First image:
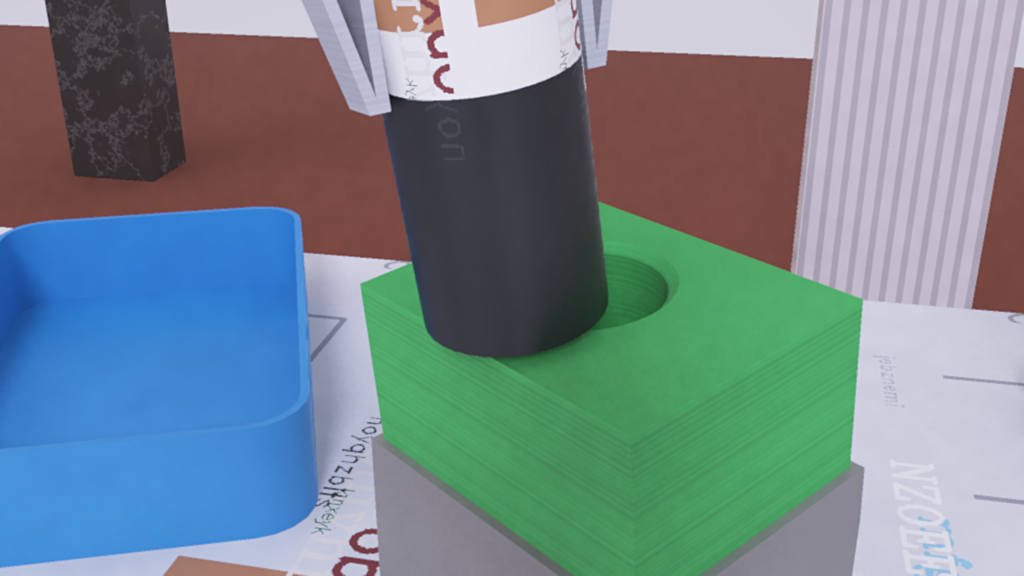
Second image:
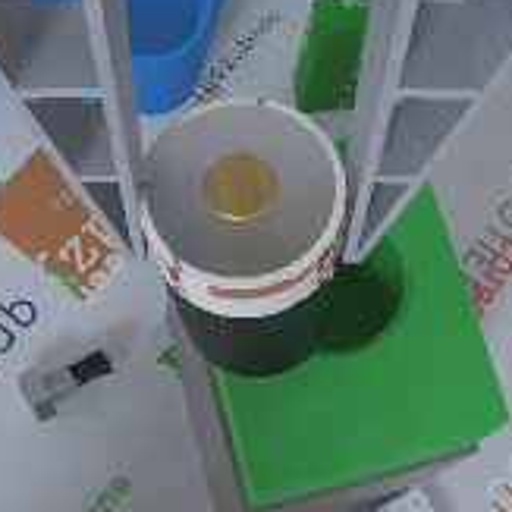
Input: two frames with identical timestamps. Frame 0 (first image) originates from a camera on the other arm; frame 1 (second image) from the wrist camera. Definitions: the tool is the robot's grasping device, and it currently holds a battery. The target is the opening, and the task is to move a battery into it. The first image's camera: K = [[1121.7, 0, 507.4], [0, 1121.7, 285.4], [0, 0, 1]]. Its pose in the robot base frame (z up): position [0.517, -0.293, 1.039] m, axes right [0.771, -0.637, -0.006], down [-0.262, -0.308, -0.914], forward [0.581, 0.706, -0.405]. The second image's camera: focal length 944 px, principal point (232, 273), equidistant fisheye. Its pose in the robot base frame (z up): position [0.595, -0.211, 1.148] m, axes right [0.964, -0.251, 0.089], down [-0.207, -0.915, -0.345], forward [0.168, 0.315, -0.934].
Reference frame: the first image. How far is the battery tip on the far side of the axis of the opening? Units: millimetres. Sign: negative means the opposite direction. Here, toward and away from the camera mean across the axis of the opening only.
-13.9
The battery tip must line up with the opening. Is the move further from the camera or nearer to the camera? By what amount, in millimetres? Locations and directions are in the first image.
further, 13.9 mm
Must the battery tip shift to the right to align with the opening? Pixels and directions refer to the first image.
yes
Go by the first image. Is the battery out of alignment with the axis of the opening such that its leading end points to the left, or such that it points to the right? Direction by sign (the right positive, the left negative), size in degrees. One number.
3.5
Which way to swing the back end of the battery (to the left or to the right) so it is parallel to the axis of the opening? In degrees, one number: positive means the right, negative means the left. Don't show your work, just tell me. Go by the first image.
3.5
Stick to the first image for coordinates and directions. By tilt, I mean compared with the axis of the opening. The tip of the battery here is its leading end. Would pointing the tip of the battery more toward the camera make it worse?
No
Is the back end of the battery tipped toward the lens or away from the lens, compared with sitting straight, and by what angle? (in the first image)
Toward the lens, 1.6°
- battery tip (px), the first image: (516, 308)
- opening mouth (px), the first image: (578, 282)
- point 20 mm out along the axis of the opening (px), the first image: (573, 184)
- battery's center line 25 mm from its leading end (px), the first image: (496, 179)
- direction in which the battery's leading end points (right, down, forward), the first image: [0.14, 0.87, 0.48]
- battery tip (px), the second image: (257, 303)
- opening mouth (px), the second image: (330, 274)
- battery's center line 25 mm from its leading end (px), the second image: (251, 264)
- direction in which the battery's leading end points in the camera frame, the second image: [0.07, 0.33, 0.94]
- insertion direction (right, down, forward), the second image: [0.00, 0.32, 0.95]
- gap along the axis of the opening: 2.8 mm
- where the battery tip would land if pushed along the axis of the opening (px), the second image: (257, 307)
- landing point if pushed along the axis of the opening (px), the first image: (517, 322)
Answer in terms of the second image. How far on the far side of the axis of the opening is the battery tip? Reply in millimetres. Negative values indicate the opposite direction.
-10.9
